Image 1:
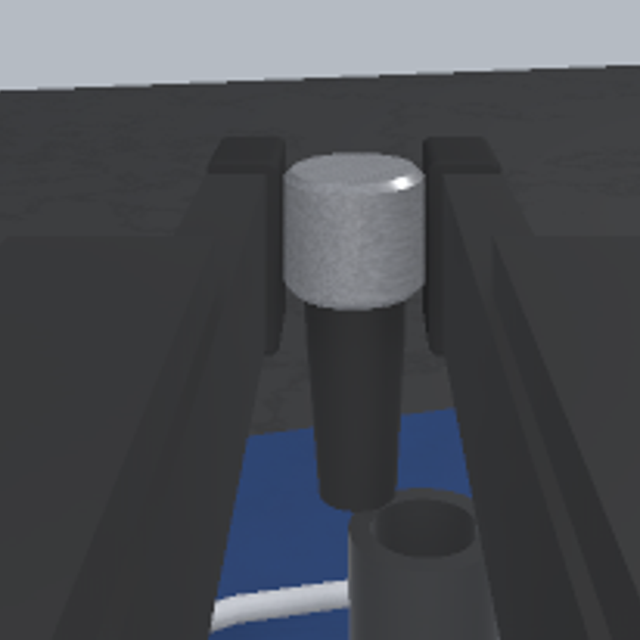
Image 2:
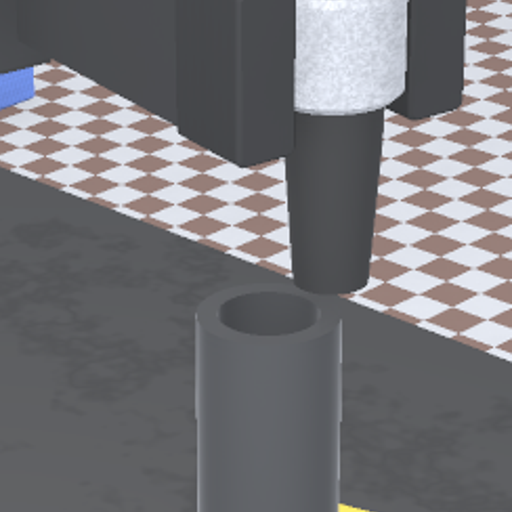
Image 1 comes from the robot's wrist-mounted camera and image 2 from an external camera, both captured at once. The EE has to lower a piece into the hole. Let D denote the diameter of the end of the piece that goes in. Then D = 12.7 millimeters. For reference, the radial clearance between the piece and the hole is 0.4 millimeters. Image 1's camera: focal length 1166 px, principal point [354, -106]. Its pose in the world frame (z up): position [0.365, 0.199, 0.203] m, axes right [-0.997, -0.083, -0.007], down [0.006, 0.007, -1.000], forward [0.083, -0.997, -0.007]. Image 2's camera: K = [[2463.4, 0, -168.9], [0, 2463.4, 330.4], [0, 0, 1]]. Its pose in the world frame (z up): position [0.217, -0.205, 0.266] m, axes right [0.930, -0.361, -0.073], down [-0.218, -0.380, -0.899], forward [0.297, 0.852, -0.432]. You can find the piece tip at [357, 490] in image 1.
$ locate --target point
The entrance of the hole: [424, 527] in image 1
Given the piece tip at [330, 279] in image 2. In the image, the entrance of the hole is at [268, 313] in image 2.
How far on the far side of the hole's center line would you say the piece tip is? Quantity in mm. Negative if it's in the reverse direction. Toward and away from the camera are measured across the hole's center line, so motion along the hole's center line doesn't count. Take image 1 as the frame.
2
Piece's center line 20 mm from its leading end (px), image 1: [355, 334]
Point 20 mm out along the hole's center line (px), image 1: [423, 368]
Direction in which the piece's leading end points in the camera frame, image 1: [0.01, 1.00, 0.01]
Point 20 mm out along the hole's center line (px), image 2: [269, 173]
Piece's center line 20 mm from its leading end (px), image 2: [332, 138]
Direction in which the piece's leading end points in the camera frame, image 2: [0.07, 0.90, 0.42]
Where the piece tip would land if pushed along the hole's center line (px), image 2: [330, 303]
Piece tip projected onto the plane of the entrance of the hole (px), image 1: [357, 518]
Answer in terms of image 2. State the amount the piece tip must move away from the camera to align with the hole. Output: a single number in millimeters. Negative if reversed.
-3
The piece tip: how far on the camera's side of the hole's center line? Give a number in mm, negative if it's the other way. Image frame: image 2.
-3
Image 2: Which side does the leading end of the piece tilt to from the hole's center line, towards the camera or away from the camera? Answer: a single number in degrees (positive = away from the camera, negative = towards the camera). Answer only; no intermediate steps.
-0.5
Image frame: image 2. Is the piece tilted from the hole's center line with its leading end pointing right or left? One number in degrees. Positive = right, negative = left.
-0.1
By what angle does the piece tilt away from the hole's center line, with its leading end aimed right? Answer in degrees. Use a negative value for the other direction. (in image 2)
-0.1
